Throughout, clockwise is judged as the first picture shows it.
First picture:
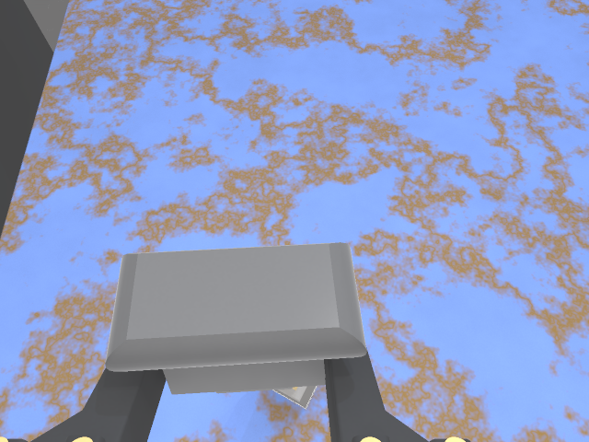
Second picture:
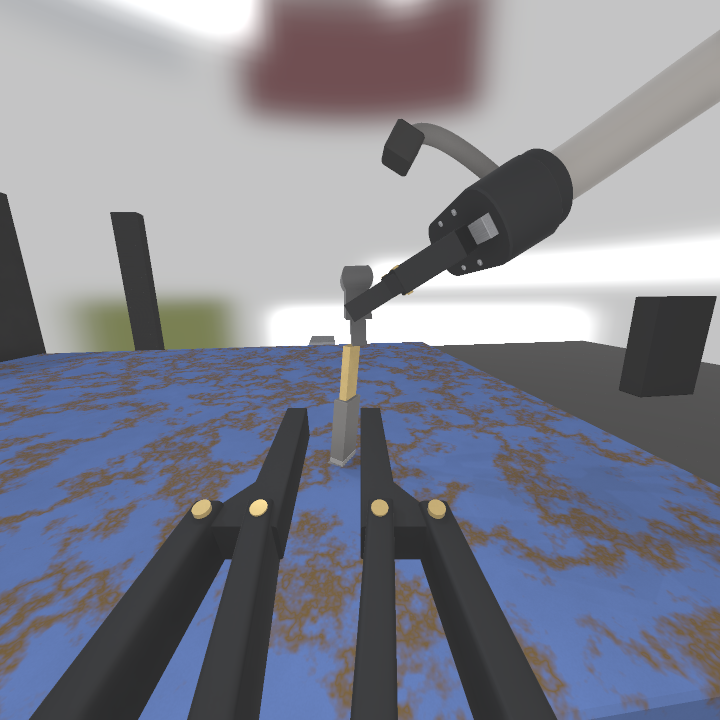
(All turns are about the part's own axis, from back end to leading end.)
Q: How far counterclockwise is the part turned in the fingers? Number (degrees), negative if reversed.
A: 3
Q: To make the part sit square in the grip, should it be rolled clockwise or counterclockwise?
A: clockwise
